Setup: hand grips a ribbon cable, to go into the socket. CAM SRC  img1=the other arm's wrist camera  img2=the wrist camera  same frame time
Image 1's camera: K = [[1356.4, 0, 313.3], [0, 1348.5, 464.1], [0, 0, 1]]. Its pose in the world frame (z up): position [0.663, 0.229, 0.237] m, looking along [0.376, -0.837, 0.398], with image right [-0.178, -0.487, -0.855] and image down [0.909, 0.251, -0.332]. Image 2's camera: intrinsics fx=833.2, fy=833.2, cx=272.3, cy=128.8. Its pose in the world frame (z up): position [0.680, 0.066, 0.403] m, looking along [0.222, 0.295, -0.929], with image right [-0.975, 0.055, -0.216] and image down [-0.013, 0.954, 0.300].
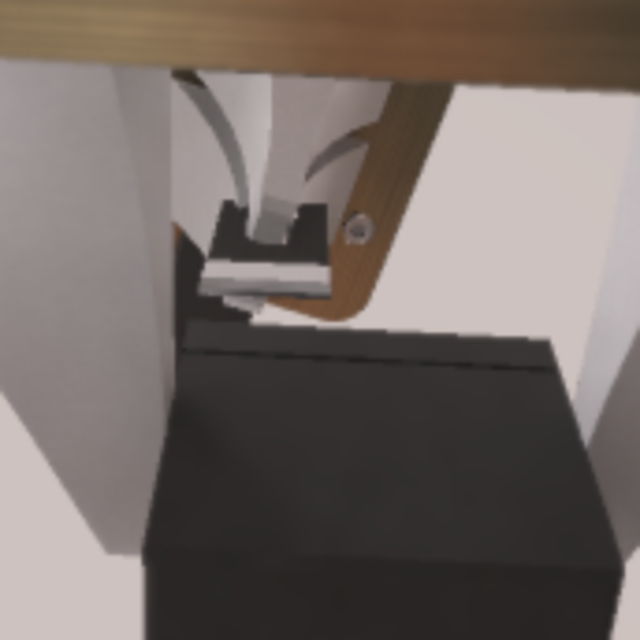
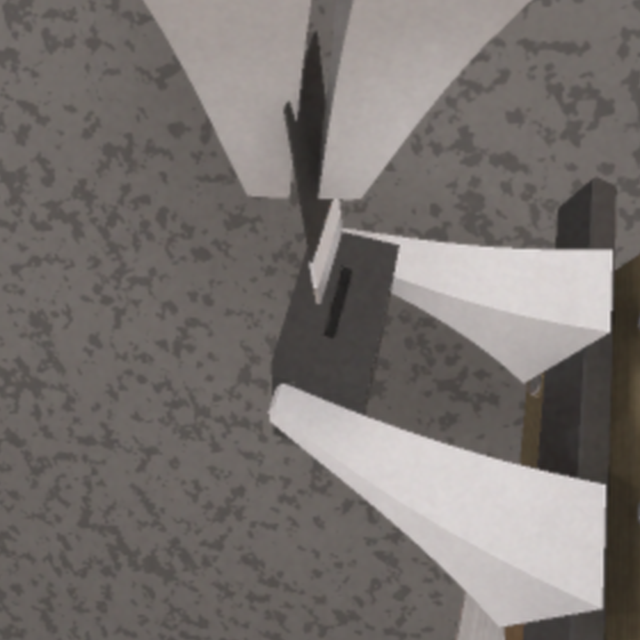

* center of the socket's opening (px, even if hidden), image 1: (362, 418)
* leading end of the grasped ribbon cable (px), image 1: (264, 294)
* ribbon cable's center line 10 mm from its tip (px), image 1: (267, 266)
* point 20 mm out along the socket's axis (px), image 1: (357, 314)
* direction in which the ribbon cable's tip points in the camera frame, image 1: [0.00, 0.41, -0.91]
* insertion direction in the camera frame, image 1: [-0.01, 0.51, -0.86]
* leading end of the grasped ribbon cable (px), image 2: (329, 265)
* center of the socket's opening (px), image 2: (338, 300)
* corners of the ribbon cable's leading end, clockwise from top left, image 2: (338, 229), (342, 230), (320, 304), (316, 303)
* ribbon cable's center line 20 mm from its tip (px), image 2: (316, 175)
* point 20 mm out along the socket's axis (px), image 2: (345, 234)
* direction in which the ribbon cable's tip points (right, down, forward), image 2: [0.13, 0.68, 0.72]
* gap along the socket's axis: 24.5 mm
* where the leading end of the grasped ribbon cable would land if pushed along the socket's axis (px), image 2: (323, 345)
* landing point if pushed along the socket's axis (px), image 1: (252, 418)
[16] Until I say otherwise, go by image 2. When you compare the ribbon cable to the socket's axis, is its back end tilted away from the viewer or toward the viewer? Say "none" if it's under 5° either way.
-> none
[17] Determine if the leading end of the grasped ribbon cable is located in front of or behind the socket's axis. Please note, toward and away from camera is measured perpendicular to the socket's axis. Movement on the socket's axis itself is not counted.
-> in front
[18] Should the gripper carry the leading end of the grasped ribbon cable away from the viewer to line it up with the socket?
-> yes
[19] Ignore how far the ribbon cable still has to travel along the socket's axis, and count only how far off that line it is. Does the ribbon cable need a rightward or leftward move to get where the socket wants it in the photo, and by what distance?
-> Rightward, 1.8 mm
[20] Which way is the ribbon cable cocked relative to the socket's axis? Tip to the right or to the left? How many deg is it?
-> 7.0° right
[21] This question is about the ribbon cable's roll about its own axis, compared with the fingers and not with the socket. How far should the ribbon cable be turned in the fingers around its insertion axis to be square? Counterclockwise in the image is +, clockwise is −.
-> 16.4°
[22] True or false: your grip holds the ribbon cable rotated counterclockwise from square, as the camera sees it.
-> False
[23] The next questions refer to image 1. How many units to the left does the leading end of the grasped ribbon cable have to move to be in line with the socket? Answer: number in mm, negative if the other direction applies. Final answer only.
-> -8.7
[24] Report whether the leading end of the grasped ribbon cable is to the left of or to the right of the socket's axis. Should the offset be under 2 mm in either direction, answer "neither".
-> left
